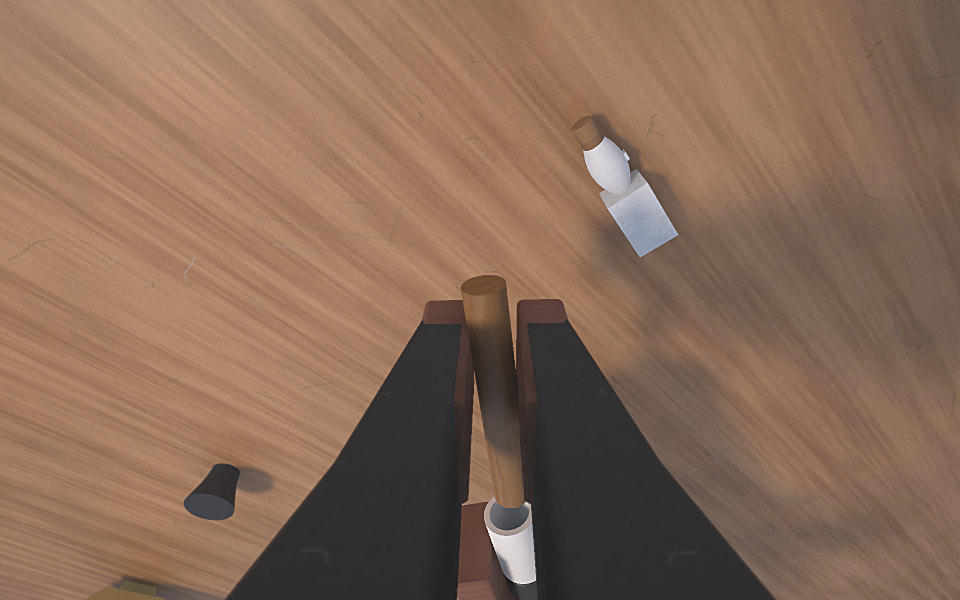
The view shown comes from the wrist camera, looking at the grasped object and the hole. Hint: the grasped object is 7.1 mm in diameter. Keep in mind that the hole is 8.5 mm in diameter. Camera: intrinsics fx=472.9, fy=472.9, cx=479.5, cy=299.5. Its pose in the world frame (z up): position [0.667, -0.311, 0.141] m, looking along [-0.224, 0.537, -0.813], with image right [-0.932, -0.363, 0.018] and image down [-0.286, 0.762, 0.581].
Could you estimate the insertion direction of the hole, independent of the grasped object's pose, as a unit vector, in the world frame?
[-0.57, 0.81, 0.14]
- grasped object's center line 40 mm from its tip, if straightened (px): [460, 328]
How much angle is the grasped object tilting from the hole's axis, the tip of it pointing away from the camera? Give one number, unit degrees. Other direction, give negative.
2
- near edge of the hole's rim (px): [514, 529]
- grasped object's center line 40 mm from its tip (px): [488, 324]
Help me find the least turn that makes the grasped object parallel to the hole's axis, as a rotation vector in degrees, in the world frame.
[1, -1, 7]
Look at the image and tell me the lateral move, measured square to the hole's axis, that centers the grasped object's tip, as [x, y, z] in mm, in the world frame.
[1.4, 1.0, 0.0]
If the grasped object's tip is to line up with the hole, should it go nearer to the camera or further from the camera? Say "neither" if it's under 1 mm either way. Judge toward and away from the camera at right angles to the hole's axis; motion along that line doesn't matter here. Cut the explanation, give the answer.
neither
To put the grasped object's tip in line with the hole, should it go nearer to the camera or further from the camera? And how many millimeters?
0 mm
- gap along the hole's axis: 5 mm
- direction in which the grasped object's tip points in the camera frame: [0.12, 0.88, 0.47]
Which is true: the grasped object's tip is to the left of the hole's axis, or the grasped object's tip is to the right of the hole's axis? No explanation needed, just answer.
right
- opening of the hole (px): [509, 511]
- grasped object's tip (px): [511, 493]
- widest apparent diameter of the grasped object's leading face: 35 px
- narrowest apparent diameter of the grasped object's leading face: 29 px
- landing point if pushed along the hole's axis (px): [517, 510]
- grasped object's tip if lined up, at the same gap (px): [503, 494]
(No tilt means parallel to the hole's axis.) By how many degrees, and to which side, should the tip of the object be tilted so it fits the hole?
6° to the right
